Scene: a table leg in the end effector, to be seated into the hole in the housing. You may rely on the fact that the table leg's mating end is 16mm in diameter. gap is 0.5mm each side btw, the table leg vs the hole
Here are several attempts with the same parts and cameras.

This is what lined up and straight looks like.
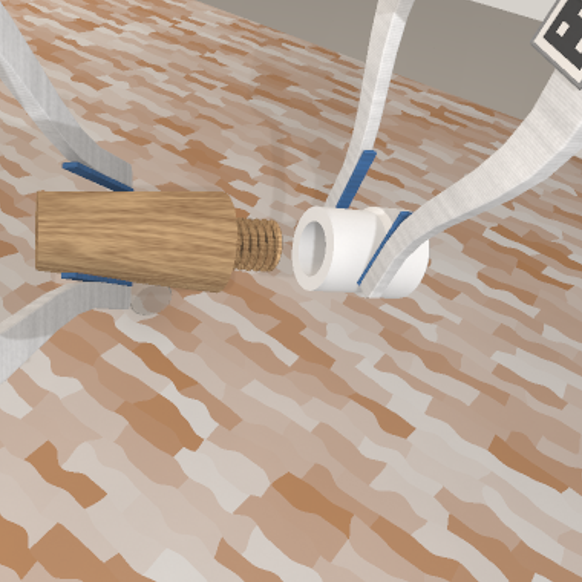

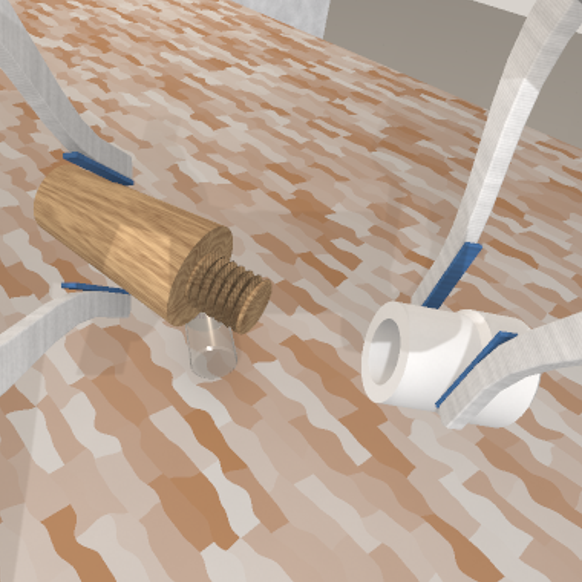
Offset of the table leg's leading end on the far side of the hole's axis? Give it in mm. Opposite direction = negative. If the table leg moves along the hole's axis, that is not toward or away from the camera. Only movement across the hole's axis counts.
4.4

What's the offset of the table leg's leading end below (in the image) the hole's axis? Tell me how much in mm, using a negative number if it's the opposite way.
-5.1
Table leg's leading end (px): [256, 308]
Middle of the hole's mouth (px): [383, 351]

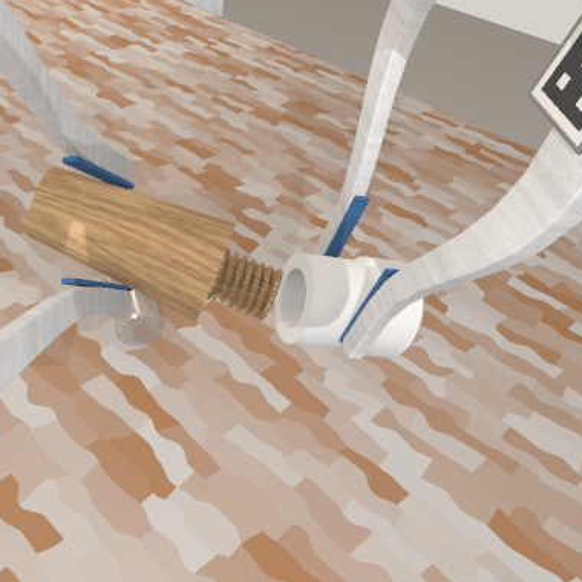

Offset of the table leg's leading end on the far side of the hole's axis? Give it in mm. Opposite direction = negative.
0.4

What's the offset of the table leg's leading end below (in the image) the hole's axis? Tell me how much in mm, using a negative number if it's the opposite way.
0.0
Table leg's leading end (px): [272, 295]
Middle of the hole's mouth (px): [292, 298]

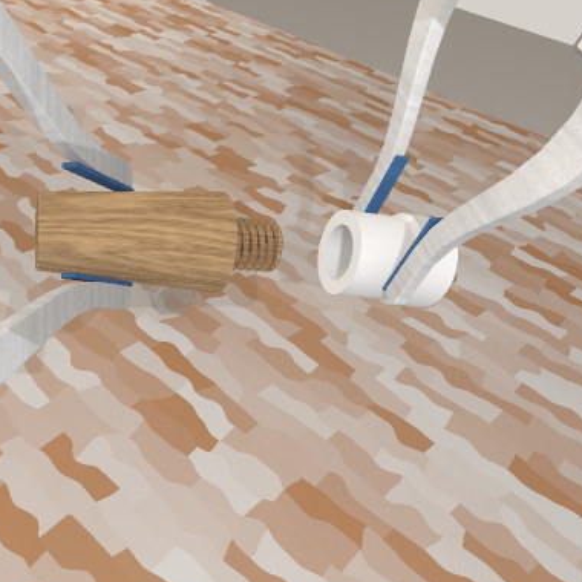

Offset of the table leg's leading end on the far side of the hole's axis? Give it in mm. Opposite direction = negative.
2.7

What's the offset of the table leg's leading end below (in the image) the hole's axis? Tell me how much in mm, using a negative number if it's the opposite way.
0.6
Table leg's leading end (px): [271, 246]
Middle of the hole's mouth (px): [337, 252]
